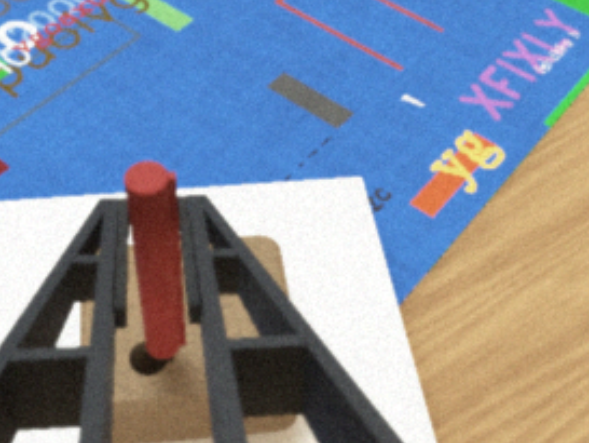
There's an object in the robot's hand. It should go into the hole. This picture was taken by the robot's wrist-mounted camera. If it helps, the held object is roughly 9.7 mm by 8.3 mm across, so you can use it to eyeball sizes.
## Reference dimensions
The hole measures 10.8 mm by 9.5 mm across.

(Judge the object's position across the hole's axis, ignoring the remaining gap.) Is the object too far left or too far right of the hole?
right

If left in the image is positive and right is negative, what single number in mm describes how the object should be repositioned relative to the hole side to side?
+3.8 mm
